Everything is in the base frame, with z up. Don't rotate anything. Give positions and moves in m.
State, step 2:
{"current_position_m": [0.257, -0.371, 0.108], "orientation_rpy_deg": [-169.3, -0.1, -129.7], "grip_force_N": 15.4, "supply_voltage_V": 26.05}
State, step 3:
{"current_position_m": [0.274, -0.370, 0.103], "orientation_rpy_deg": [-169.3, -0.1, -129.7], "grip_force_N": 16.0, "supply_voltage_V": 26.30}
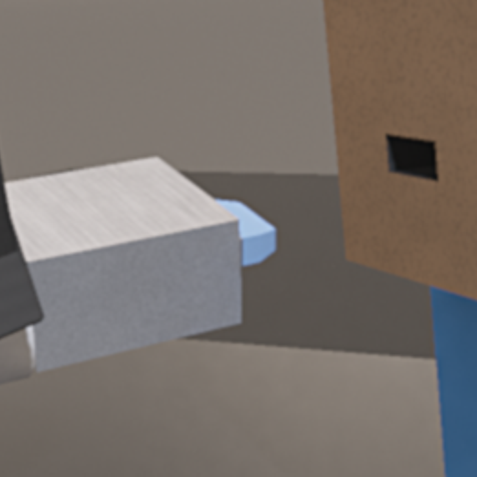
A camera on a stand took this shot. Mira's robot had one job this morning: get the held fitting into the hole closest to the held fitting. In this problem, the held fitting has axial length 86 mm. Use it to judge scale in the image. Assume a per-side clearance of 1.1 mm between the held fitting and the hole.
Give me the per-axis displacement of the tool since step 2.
[0.017, 0.001, -0.005]
